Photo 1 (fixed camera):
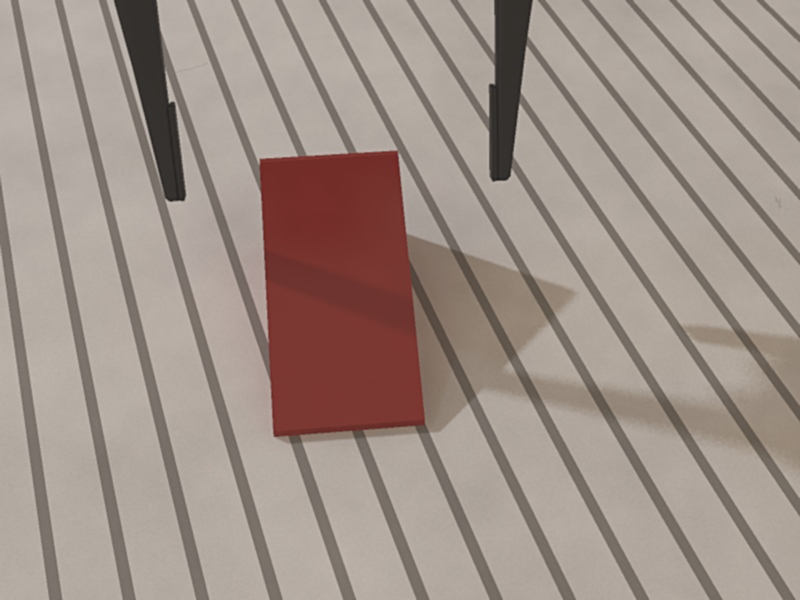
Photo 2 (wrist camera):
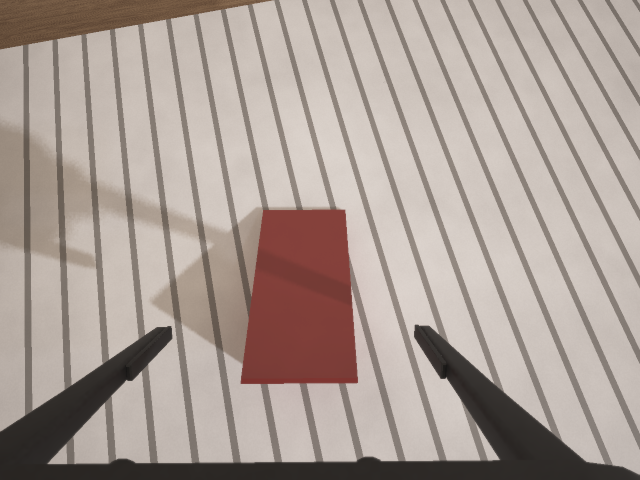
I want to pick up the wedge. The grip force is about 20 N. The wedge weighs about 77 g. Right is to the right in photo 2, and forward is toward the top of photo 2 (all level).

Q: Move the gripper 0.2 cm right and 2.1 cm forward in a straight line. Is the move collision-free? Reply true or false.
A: true
